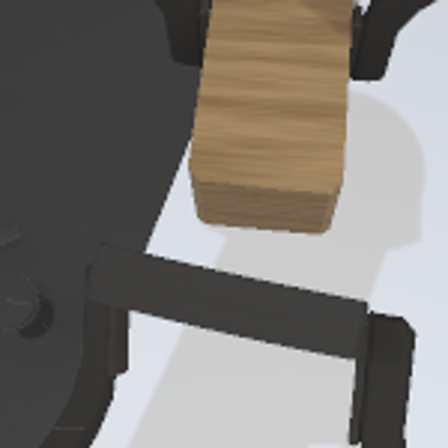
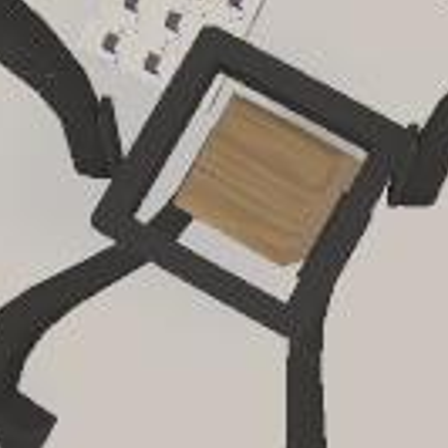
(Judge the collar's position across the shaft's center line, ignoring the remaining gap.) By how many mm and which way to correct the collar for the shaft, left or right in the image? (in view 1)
2.5 mm right
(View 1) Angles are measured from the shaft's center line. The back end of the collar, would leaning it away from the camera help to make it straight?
No
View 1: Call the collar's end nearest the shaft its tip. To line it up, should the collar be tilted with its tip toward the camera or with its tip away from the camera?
Tilt it 12° with its tip away from the camera.
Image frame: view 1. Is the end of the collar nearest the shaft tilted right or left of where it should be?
right
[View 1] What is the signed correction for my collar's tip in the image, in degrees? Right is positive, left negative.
-7°
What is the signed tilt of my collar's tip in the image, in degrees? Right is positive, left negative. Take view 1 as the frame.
7°
